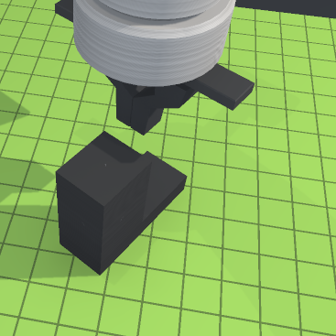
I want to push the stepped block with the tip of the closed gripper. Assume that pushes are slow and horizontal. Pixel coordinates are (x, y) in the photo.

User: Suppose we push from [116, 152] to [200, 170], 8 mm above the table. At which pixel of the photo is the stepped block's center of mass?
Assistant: [111, 202]

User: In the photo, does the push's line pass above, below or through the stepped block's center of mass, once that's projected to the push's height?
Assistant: Above it

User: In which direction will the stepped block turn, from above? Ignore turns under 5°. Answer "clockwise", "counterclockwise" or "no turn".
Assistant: clockwise
